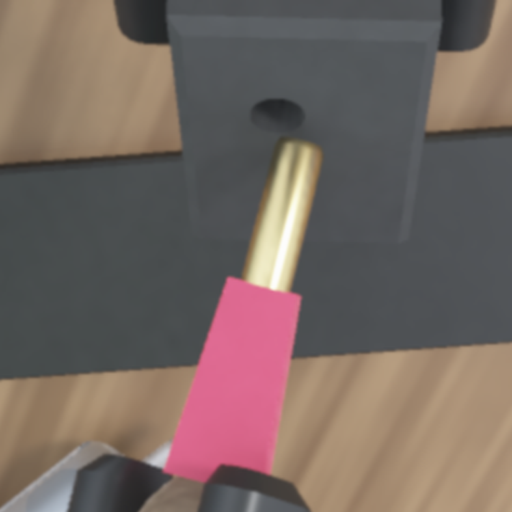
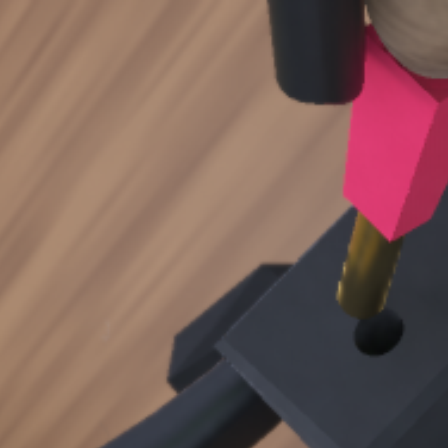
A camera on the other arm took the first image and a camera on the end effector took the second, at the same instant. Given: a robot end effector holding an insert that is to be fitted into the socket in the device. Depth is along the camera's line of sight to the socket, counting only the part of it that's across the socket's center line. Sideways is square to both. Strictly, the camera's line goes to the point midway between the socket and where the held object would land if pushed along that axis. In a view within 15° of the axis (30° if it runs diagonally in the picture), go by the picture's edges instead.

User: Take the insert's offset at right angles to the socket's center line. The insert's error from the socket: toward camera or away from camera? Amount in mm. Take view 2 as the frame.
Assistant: Away from camera, 2.2 mm.
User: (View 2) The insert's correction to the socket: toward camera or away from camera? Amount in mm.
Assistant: Toward camera, 2.2 mm.
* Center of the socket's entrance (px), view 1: (277, 115)
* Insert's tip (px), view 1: (301, 142)
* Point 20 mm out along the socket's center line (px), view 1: (271, 319)
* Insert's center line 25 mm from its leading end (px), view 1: (231, 422)
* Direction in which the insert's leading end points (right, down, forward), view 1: [0.25, -0.96, -0.10]
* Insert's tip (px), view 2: (359, 302)
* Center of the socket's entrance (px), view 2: (378, 332)
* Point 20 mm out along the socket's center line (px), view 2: (291, 215)
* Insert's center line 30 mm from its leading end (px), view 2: (430, 52)
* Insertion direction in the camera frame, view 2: [0.32, 0.34, 0.88]
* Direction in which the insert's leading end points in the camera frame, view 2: [-0.21, 0.50, 0.84]
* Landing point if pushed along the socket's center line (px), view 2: (368, 314)
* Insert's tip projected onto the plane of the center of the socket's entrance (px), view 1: (301, 120)
